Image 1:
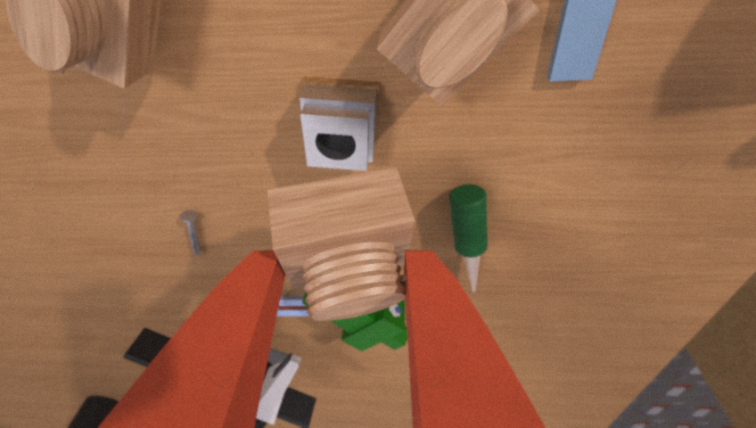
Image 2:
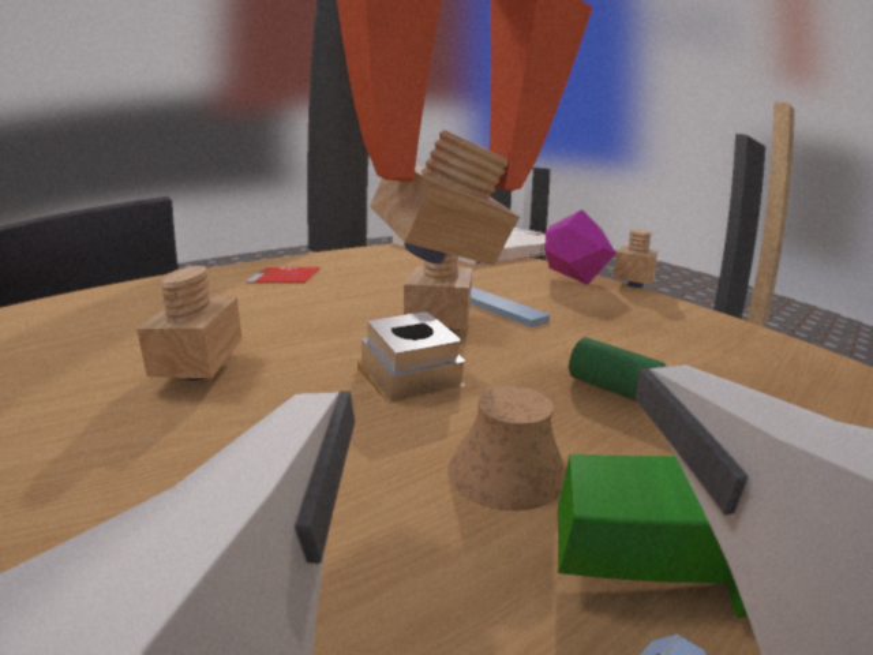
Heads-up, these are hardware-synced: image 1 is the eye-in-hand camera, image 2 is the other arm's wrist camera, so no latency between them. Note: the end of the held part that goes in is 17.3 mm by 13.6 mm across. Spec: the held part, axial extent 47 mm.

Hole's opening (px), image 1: [335, 144]
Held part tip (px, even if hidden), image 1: [333, 188]
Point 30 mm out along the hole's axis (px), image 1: [323, 191]
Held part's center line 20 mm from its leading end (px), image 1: [343, 233]
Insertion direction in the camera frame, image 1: [0.07, -0.74, 0.67]
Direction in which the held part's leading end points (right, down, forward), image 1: [-0.23, -0.82, 0.52]
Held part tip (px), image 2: [423, 253]
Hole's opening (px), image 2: [412, 330]
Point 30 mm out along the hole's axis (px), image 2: [417, 259]
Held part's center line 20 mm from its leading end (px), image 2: [445, 207]
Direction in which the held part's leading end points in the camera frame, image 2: [-0.42, 0.82, 0.39]
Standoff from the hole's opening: 31.1 mm
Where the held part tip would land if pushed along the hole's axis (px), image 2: [418, 325]
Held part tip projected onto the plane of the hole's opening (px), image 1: [344, 138]

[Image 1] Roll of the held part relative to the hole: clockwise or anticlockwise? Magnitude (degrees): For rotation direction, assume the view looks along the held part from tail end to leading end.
2° anticlockwise

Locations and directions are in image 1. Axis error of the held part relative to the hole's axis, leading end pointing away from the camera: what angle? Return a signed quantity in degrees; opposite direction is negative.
-5

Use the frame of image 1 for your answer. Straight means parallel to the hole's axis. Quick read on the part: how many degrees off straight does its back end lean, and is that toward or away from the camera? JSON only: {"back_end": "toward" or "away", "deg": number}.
{"back_end": "away", "deg": 5}

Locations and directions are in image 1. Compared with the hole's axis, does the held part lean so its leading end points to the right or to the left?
Left

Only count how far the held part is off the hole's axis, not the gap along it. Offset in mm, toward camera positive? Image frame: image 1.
4.2 mm

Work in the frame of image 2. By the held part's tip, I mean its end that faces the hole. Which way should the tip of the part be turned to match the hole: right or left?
Right

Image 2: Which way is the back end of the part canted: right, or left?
It's canted right.

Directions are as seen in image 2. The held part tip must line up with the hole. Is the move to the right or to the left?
Left

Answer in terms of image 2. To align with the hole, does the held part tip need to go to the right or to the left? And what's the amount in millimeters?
2.1 mm left
